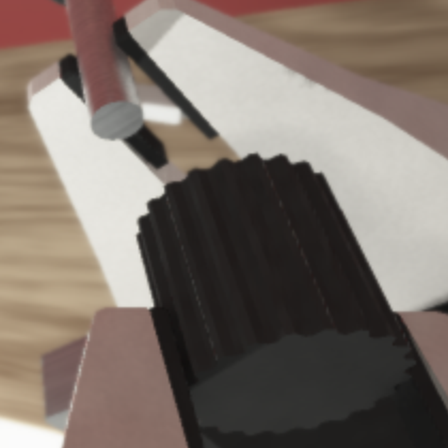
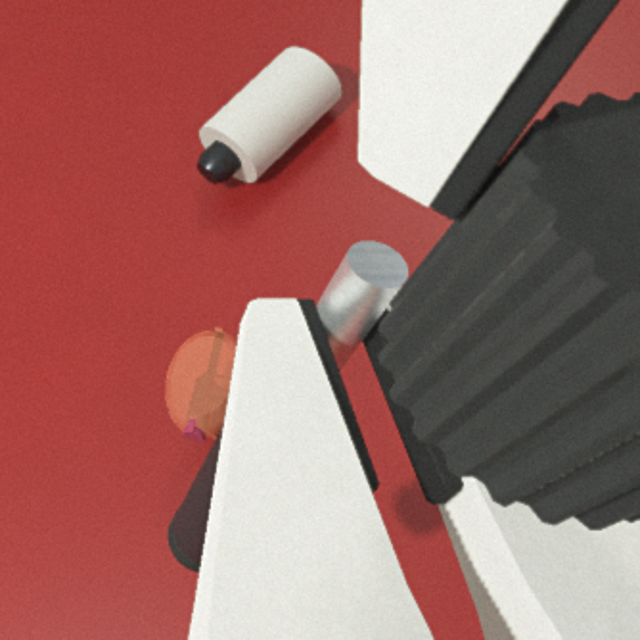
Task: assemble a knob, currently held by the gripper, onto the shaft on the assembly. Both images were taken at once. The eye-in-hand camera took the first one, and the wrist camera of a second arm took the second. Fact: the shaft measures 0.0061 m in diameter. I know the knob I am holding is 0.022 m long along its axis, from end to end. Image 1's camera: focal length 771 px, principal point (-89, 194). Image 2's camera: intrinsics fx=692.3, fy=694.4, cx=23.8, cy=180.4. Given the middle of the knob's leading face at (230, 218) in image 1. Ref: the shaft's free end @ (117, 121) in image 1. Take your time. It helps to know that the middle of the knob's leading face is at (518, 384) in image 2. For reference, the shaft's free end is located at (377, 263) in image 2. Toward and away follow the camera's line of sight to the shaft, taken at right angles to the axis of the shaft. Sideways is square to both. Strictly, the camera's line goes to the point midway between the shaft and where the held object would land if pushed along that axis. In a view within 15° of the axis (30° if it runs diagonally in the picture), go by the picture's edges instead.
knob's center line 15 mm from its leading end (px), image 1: (271, 328)
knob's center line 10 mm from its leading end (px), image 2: (598, 321)
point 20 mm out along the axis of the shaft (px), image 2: (470, 121)
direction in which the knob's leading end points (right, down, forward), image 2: [-0.03, 0.66, 0.75]
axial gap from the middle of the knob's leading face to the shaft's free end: 6.4 mm
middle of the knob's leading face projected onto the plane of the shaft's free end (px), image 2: (479, 418)
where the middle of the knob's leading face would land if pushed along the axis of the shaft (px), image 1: (216, 178)

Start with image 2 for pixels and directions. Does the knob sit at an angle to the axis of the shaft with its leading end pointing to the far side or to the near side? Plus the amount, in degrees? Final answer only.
0.2 degrees to the far side

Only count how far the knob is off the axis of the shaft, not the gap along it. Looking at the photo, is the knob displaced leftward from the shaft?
No

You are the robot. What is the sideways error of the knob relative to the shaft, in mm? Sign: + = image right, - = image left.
+14.6 mm

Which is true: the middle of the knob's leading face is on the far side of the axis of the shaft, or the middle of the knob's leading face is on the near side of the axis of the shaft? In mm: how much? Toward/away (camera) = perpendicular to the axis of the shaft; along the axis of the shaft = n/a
8.5 mm to the near side

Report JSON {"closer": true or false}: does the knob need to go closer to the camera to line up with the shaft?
{"closer": false}
